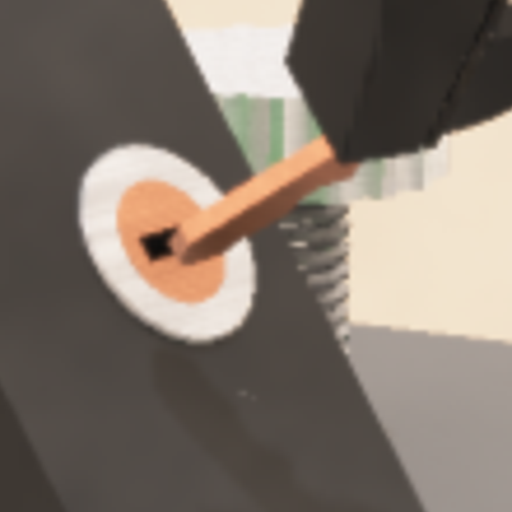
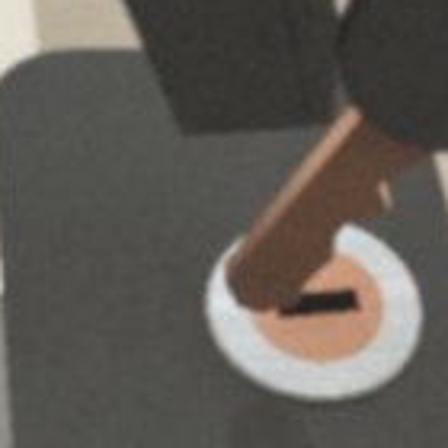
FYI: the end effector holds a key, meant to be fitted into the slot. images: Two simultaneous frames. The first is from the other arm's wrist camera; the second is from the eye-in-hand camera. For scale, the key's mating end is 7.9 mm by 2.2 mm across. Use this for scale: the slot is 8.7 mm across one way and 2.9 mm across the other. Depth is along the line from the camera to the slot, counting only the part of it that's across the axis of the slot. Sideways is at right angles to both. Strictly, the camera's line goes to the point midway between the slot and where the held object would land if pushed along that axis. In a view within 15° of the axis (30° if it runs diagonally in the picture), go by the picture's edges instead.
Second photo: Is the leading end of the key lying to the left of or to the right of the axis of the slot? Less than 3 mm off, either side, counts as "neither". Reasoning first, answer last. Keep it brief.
Tip at [249, 301], slot at [317, 303]
Gap along the axis ≈ 7.6 mm
Pushed straight in, it lands at [243, 340]
Its miss has a component of 65.1 px to the left
Scale that way ≈ 10.12 px/mm
Offset = 65.1 / 10.12 = 6.4 mm
Answer: left

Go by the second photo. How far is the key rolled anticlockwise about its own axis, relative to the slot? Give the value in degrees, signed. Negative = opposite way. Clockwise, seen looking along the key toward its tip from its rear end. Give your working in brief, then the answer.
Across its tip, its midline runs from [237, 298] to [261, 304]
Matched to the slot, that would run from [237, 300] to [261, 302]
So it's rolled about 11° clockwise
Answer: -11

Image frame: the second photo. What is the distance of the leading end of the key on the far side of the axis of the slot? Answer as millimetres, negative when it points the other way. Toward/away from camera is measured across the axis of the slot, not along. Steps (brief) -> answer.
The second photo: tip at [249, 301], slot at [317, 303]
The first photo: tip at [179, 254], slot at [171, 241]
Let g be the gap along the axis, d the offset away from the second photo's camera, and s the offset to the right in the second photo
s ≈ -6.4 mm
In the second photo it looks -1.3 mm out along the axis: 0.53 g + 0.85 d + 0.04 s = -1.3
In the first photo it looks 1.5 mm across the axis (down is positive): -0.84 d + 0.55 s = 1.5
Solving: g = 7.6 mm, d = -6.0 mm
Answer: -6.0

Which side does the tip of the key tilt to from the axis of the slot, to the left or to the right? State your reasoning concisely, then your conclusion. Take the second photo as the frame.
Tip at [249, 301]
30 mm back along its center line: [422, 103]
If it were straight, that would be at [282, 88]
The difference has a component of 141.7 px to the right
At about 13.62 px/mm, that's 141.7 / 13.62 = 10.4 mm
Its rear end leans asin(10.4 / 30) = 20° that way, so its tip points to the left
Answer: left

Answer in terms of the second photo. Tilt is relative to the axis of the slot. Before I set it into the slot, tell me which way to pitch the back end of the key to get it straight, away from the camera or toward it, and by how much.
Toward the camera by 8°

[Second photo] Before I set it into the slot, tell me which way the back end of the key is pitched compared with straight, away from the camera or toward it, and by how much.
Away from the camera by 8°

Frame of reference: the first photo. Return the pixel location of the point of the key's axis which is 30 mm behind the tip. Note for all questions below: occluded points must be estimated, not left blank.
[428, 101]

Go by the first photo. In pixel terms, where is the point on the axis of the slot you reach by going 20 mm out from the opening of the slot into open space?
[292, 151]

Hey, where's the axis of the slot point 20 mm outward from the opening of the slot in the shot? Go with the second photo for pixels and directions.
[346, 188]

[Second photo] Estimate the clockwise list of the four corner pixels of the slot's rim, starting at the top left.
[272, 294], [356, 287], [361, 311], [277, 319]

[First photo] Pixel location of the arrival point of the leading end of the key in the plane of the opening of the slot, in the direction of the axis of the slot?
[134, 288]
